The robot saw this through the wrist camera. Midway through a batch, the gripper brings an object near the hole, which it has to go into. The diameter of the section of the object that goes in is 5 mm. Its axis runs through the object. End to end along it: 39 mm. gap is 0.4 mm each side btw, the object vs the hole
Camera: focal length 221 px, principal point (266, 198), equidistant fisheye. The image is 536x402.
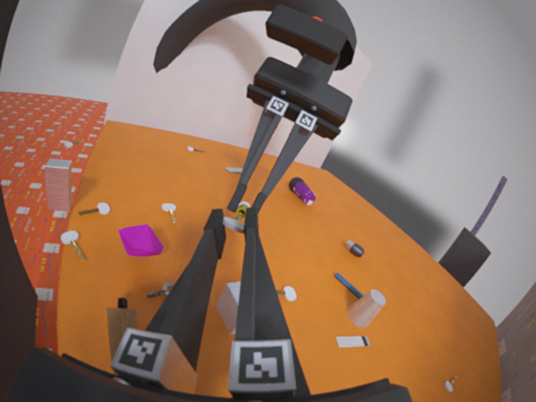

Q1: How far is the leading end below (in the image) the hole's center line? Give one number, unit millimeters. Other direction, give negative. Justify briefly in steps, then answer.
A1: Leading end at (239, 215), hole at (241, 212)
Gap along the axis ≈ 6.4 mm
Pushed straight in, it lands at (240, 213)
Its miss has a component of 1.0 px toward the bottom of the picture
Scale that way ≈ 1.14 px/mm
Offset = 1.0 / 1.14 = 0.9 mm
=> 0.9
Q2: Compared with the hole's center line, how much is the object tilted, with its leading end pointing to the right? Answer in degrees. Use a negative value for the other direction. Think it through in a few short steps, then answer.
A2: Leading end at (239, 215)
30 mm back along its center line: (235, 224)
If it were straight, that would be at (235, 224)
The difference has a component of 0.5 px to the right
At about 1.41 px/mm, that's 0.5 / 1.41 = 0.4 mm
Its back end leans asin(0.4 / 30) = 1° that way, so its leading end points to the left
=> -1
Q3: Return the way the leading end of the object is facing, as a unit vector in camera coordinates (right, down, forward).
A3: [-0.01, -0.14, 0.99]
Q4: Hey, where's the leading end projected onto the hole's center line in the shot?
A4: (240, 214)
